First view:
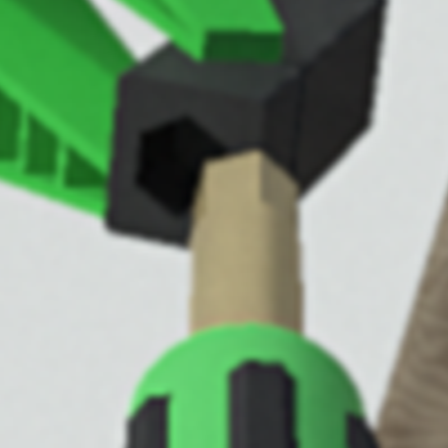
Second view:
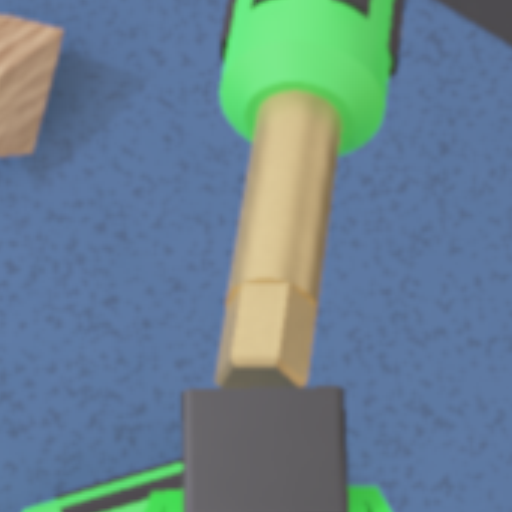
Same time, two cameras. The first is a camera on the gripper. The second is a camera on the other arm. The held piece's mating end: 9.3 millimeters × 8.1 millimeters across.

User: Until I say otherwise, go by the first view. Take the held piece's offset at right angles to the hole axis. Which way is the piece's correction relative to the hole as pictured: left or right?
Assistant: Left
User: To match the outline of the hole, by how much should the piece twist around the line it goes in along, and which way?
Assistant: Anticlockwise, 9°.
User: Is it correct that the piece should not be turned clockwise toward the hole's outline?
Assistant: Yes
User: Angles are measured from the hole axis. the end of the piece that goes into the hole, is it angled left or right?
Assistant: left
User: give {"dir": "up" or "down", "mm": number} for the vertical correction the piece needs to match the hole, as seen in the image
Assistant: {"dir": "up", "mm": 0.8}
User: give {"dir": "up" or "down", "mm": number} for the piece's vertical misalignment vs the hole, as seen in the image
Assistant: {"dir": "down", "mm": 0.8}
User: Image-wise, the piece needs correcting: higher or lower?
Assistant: Higher
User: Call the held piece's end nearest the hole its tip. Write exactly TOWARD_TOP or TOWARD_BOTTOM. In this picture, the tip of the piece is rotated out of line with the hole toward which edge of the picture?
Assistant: TOWARD_TOP
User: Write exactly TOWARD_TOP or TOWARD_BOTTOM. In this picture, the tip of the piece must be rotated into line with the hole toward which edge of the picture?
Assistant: TOWARD_BOTTOM
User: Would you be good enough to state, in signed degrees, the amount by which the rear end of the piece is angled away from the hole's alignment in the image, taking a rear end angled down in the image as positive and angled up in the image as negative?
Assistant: +10°
